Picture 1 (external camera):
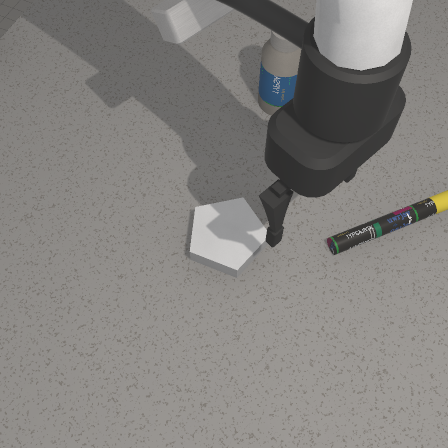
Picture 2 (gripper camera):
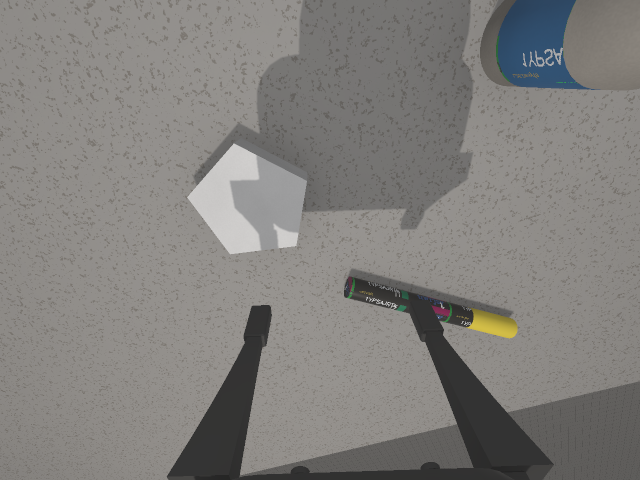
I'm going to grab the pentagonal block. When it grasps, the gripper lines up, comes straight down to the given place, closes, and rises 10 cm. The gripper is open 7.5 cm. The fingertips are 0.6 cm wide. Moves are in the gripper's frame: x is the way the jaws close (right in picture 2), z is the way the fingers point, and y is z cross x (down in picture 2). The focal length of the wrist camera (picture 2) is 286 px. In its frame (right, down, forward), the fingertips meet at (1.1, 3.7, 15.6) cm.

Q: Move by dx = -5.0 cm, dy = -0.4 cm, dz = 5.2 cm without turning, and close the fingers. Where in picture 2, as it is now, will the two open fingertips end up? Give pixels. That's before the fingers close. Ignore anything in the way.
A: (208, 255) and (316, 252)

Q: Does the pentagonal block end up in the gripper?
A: No

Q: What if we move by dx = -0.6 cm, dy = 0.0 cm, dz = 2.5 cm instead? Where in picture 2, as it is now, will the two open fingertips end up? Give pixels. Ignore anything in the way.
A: (266, 282) and (387, 279)

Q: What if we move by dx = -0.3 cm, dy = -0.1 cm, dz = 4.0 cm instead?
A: (274, 266) and (387, 263)

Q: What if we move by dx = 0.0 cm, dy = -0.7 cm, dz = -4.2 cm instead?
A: (255, 370) and (441, 364)

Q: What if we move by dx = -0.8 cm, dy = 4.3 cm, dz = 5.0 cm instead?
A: (275, 307) and (372, 304)

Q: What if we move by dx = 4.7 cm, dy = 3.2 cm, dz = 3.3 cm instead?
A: (349, 308) and (456, 305)

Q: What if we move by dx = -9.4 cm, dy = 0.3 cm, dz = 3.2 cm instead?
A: (132, 283) and (248, 279)

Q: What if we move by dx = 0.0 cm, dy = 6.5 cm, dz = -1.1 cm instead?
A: (280, 401) and (401, 398)
